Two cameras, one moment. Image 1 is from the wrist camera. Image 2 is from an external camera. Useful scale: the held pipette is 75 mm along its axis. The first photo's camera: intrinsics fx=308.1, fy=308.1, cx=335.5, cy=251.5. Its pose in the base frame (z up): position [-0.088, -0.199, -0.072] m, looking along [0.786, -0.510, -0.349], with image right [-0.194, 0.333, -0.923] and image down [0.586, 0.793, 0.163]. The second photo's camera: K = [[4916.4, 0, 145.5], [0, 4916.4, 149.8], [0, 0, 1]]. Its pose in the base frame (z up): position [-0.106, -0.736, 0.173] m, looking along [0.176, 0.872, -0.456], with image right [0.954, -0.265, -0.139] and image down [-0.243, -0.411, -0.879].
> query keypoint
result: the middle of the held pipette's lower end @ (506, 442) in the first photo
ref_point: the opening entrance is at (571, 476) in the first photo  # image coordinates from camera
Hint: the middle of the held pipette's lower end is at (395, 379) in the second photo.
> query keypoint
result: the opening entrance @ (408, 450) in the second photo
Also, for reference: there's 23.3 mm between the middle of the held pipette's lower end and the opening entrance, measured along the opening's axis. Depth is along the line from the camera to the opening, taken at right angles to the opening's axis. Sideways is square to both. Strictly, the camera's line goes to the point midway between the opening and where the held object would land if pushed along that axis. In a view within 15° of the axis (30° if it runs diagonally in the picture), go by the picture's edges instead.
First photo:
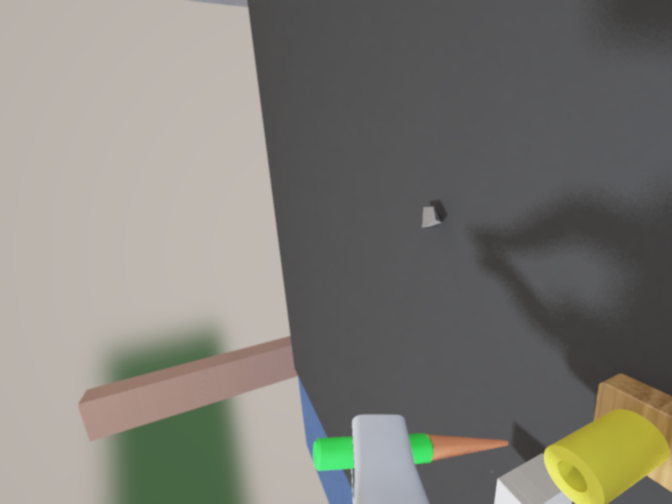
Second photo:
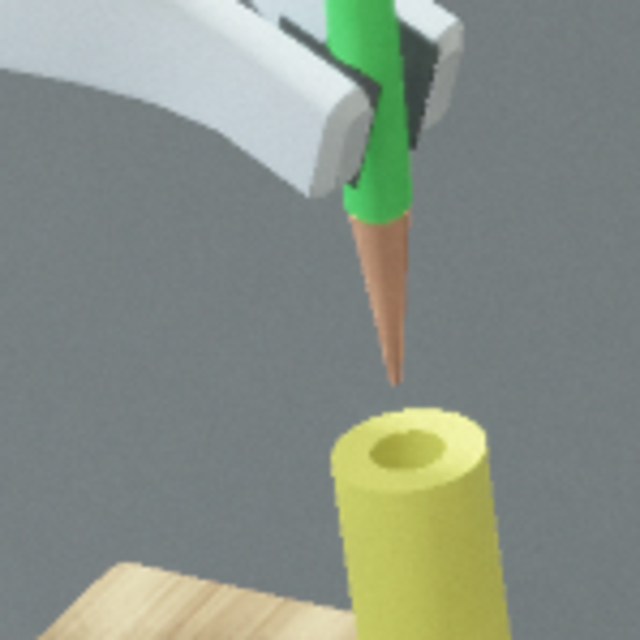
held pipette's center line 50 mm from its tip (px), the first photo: (385, 450)
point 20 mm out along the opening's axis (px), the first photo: (536, 498)
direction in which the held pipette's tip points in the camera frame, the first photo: [0.97, 0.09, 0.23]
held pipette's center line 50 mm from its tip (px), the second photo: (370, 112)
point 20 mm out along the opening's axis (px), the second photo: (391, 327)
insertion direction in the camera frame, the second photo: [0.14, 0.88, 0.46]
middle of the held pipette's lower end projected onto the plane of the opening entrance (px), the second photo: (415, 525)
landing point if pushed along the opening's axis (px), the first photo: (548, 421)

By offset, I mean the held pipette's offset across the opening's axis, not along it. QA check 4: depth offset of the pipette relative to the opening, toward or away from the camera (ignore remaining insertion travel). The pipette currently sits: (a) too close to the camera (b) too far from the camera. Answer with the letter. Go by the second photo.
a

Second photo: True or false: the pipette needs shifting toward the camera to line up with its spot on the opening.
False

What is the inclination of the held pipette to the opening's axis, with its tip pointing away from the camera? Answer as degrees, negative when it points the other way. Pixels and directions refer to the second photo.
16.4

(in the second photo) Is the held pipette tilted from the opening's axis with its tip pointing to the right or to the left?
left
